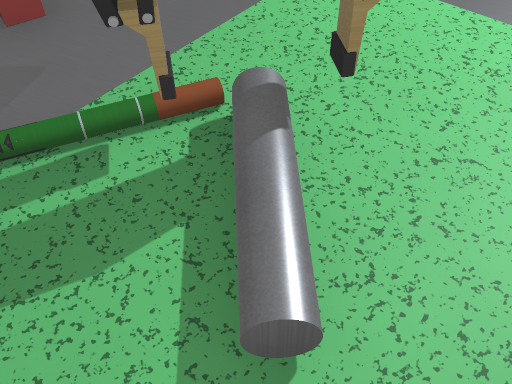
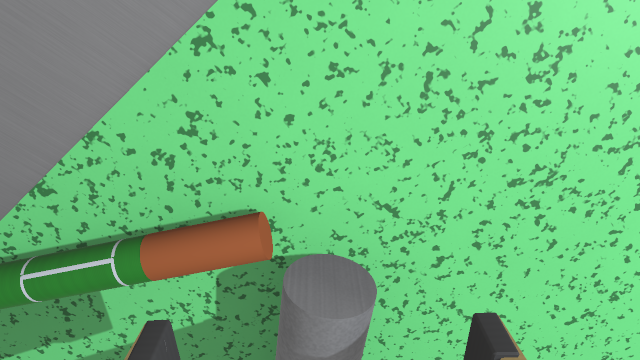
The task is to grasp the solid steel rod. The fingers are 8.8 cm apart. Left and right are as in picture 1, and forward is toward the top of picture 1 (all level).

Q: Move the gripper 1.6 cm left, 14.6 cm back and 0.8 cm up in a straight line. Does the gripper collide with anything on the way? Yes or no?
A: No
